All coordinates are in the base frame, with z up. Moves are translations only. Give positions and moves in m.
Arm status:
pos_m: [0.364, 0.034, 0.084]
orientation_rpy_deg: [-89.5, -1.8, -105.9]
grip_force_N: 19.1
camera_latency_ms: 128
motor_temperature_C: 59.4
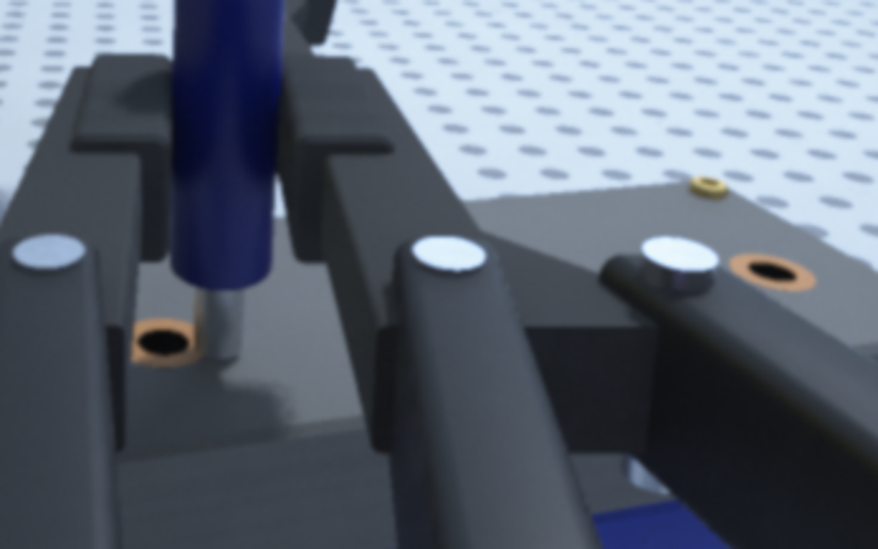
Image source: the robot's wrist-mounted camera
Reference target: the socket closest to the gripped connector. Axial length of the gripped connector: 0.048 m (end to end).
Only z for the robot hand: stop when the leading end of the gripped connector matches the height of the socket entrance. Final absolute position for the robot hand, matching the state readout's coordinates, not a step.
[0.364, 0.034, 0.084]
